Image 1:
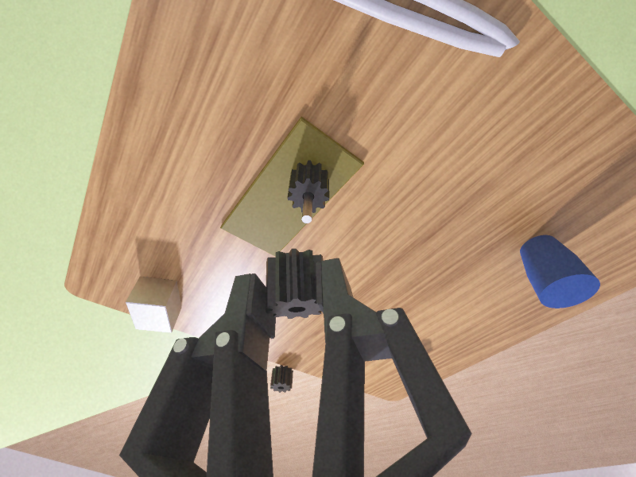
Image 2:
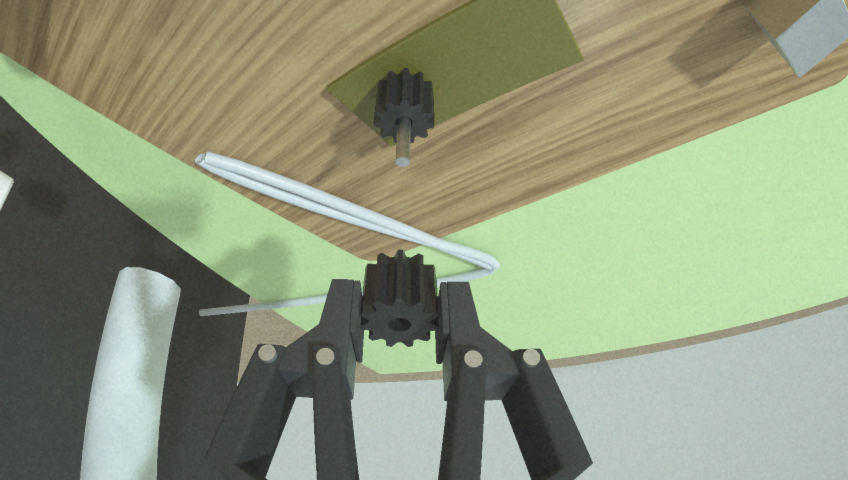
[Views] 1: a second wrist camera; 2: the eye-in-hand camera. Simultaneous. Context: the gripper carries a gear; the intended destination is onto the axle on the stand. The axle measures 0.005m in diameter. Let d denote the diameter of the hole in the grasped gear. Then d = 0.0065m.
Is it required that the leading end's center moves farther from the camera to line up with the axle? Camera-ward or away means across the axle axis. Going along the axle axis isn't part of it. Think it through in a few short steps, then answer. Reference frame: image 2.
Image 2: leading end at x=400, y=276, axle at x=402, y=162
Image 1: leading end at x=295, y=262, axle at x=306, y=219
Let g be the gap along the axis, d the offset away from image 2's camera, and s the offset to the right in image 2
s ≈ 0.2 mm
In image 2 it looks 35.6 mm out along the axis: 0.76 g + 0.65 d = 35.6
In image 1 it looks 17.2 mm out along the axis: 0.63 g - 0.73 d + 0.26 s = 17.2
Solving: g = 38.5 mm, d = 9.7 mm
Answer: no
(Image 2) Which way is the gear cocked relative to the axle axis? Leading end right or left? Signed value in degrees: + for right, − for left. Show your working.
Leading end at x=400, y=276
10 mm back along its center line: x=399, y=300
If it were straight, that would be at x=399, y=305
The difference has a component of 0.0 px right
At about 3.31 px/mm, that's 0.0 / 3.31 = 0.0 mm
Its back end leans asin(0.0 / 10) = 0° that way
Answer: 0
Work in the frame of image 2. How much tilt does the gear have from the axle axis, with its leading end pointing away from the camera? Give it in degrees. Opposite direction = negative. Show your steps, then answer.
Leading end at x=400, y=276
10 mm back along its center line: x=399, y=300
If it were straight, that would be at x=399, y=305
The difference has a component of 3.9 px closer to the camera
At about 1.21 px/mm, that's 3.9 / 1.21 = 3.2 mm
Its back end leans asin(3.2 / 10) = 19° that way, so its leading end points farther from the camera
Answer: 19
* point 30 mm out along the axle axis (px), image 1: x=303, y=262
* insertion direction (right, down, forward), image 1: [0.03, -0.66, 0.75]
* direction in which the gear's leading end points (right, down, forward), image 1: [-0.06, -0.86, 0.51]
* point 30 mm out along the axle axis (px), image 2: x=400, y=237
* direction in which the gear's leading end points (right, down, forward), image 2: [-0.03, -0.66, 0.75]
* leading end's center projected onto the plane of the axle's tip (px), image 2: x=402, y=179
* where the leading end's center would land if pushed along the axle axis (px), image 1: x=300, y=204
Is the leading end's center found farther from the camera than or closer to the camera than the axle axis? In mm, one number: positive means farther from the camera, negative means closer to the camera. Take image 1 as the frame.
-9.1
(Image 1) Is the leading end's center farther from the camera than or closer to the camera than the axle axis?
closer
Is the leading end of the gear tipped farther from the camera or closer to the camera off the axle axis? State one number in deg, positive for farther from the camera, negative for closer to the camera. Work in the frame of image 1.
-18
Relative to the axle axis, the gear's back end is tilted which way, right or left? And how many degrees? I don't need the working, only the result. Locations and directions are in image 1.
6 degrees right
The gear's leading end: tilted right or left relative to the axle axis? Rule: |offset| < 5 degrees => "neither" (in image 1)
left
